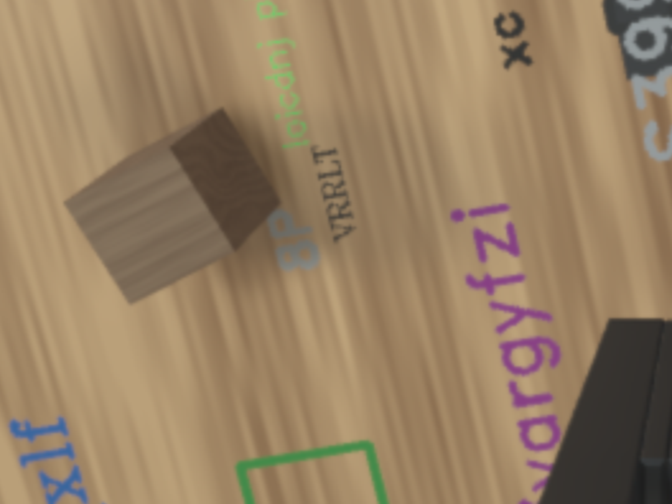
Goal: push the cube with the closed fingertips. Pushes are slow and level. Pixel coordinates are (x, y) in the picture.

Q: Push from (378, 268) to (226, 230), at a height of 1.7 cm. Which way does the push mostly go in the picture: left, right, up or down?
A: left

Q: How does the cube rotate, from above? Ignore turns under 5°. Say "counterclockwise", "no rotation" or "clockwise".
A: no rotation
